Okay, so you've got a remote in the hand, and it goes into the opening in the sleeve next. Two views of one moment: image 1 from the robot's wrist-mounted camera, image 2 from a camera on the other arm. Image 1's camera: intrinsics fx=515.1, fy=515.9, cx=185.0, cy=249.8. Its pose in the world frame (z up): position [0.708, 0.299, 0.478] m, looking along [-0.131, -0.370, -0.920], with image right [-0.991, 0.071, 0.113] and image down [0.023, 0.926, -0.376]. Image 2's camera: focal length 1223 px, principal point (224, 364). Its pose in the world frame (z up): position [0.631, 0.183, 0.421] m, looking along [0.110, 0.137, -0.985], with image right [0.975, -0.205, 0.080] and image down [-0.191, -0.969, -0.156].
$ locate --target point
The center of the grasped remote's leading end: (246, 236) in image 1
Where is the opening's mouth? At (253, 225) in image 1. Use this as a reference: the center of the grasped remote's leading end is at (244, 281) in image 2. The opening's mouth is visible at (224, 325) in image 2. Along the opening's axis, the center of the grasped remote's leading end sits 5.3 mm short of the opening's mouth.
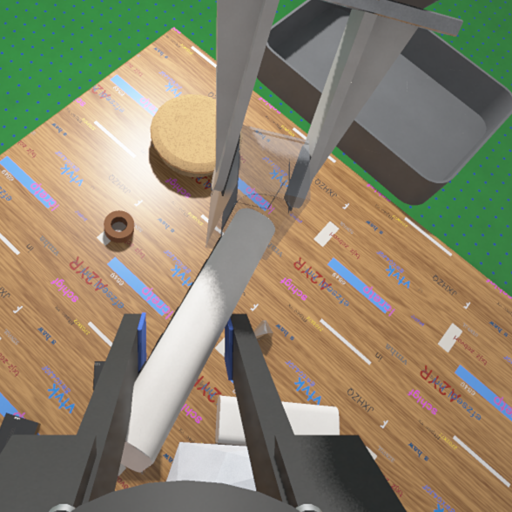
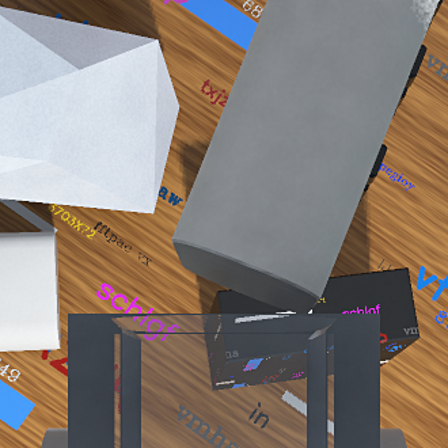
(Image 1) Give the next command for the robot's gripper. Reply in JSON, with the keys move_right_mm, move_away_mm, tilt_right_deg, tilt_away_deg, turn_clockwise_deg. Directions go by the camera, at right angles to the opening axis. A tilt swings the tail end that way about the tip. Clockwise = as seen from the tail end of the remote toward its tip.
{"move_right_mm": 2.8, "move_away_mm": -0.9, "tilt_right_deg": 21, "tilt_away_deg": 6, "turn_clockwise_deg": -1}
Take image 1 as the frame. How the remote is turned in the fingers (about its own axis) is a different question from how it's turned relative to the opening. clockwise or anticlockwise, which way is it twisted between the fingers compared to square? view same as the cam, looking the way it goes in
clockwise
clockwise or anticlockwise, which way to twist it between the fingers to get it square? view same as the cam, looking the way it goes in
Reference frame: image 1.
anticlockwise
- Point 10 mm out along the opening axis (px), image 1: (252, 245)
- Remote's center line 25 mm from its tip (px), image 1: (222, 279)
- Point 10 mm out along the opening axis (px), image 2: (224, 241)
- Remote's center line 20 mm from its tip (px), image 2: (305, 128)
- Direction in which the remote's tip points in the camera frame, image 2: [-0.37, 0.93, -0.02]
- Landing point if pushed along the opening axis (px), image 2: (244, 325)
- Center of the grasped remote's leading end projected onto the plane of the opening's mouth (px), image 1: (246, 226)
